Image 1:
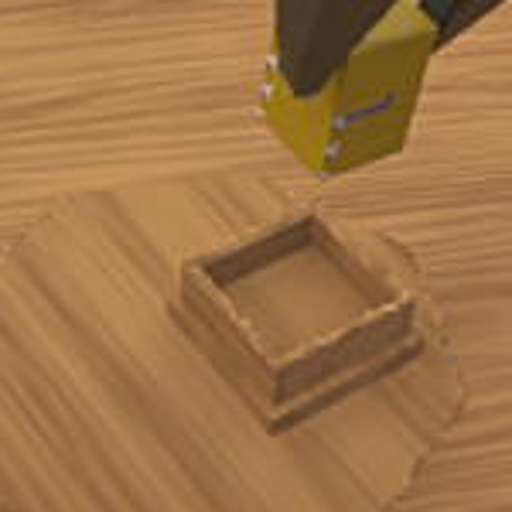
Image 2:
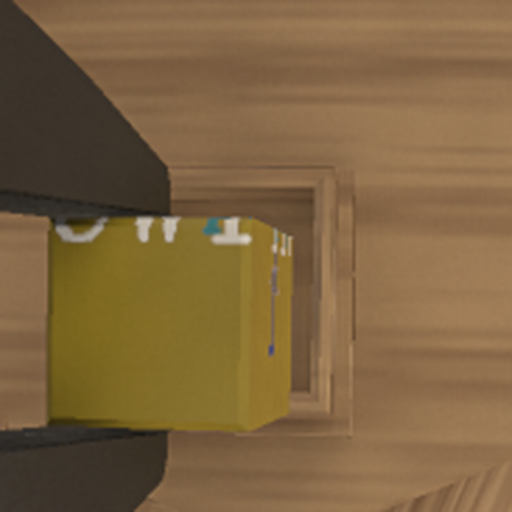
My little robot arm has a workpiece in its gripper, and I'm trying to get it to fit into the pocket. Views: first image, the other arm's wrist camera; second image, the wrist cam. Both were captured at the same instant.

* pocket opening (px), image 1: (297, 278)
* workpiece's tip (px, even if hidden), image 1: (329, 137)
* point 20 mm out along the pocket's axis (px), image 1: (302, 193)
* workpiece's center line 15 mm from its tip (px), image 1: (347, 61)
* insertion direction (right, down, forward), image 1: [-0.07, 0.64, 0.77]
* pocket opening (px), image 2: (208, 286)
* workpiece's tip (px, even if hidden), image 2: (206, 324)
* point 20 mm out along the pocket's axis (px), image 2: (182, 258)
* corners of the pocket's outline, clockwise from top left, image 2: (112, 184), (314, 185), (309, 392), (103, 387)
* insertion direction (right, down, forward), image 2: [0.13, 0.11, 0.98]
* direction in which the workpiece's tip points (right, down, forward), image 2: [0.19, 0.00, 0.98]
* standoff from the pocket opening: 25.7 mm
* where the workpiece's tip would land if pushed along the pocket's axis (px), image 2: (236, 350)
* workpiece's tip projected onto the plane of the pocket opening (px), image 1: (320, 249)
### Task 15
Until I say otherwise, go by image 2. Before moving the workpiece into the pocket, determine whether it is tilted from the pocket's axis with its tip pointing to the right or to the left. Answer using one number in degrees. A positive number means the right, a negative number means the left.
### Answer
+3
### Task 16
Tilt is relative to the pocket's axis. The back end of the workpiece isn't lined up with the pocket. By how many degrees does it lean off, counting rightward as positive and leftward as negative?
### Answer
-3°
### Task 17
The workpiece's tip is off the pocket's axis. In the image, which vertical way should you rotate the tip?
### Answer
Down
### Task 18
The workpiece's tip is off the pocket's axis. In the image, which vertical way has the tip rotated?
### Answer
Up
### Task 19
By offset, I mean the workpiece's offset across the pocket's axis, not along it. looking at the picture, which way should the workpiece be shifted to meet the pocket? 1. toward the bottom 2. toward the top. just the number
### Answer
2
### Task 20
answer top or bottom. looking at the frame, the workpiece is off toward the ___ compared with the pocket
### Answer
bottom
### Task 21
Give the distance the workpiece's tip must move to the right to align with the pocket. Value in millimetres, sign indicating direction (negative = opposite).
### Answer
-3.3
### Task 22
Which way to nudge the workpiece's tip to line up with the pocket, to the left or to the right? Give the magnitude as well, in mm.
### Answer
left, 3.3 mm
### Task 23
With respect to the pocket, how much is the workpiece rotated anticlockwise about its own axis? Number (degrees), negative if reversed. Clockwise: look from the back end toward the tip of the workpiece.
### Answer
0
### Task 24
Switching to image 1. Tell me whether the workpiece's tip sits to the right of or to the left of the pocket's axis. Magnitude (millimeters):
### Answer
right, 3.6 mm
